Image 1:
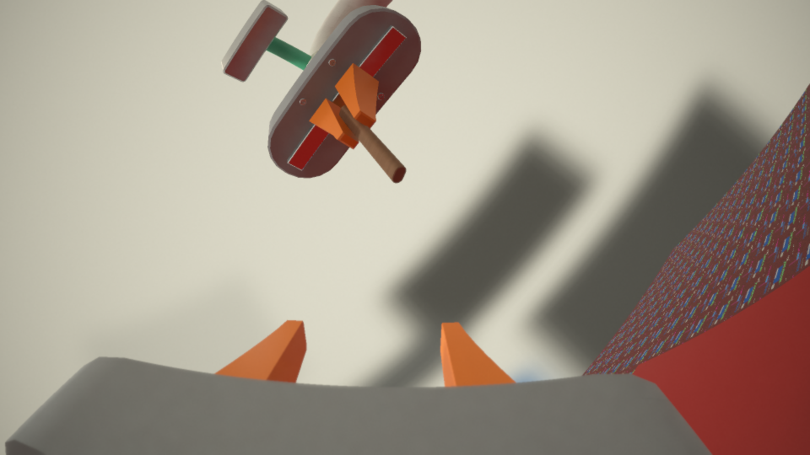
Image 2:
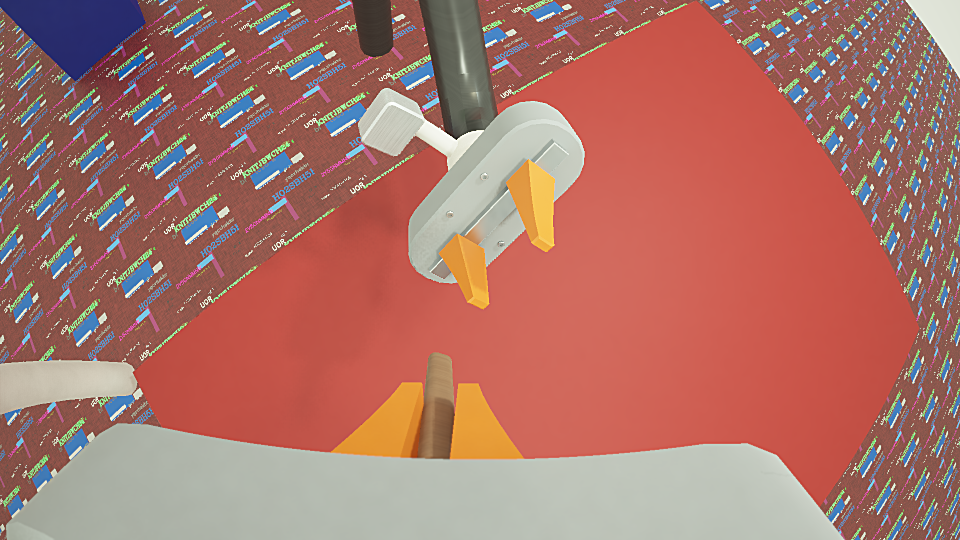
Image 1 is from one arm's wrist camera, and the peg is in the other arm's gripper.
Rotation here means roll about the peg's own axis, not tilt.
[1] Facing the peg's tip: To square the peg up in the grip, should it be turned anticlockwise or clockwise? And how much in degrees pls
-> 18 degrees clockwise

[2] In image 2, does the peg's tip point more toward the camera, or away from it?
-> Away

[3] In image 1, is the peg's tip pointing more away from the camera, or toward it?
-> Toward
